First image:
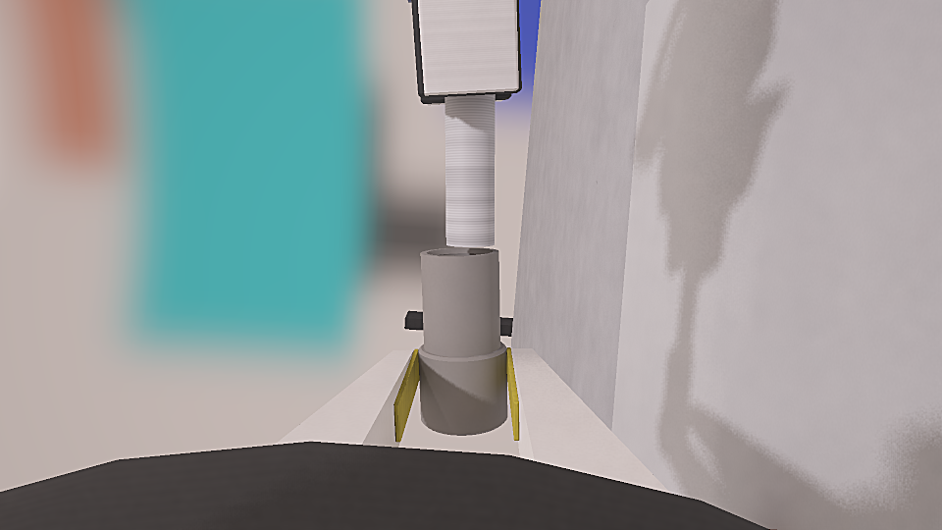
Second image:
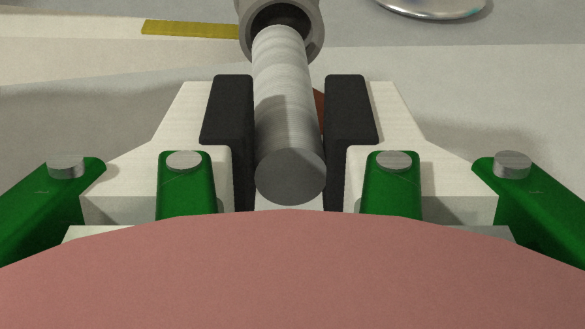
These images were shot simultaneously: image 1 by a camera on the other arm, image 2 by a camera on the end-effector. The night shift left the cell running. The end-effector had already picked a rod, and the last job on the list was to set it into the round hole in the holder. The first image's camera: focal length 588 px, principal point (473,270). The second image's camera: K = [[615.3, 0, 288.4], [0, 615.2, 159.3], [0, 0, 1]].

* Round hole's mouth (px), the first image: (459,251)
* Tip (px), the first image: (470,244)
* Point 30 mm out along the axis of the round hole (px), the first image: (456,129)
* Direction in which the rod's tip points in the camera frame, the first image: [0.00, 0.99, 0.15]
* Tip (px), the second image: (278,49)
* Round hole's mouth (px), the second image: (281,35)
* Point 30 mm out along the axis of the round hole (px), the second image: (290,98)
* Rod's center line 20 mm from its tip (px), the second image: (282,92)
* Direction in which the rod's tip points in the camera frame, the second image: [-0.06, -0.58, 0.81]
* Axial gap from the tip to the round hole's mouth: 1.9 mm
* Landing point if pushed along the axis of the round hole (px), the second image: (277,46)
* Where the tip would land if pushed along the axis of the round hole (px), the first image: (470,251)

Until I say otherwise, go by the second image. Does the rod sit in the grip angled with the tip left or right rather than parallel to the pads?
Left

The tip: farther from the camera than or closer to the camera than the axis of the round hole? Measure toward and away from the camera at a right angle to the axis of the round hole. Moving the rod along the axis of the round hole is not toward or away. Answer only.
Farther

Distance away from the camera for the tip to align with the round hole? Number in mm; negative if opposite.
-2.5

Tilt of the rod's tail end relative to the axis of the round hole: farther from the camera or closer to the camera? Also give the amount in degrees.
1° farther

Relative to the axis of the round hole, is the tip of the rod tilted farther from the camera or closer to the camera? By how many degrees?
1° closer

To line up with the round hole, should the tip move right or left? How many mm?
1.2 mm right

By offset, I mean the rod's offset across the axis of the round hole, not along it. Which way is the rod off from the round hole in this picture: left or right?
left

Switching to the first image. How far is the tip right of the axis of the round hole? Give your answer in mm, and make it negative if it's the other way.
2.7

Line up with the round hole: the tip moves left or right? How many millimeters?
2.7 mm left
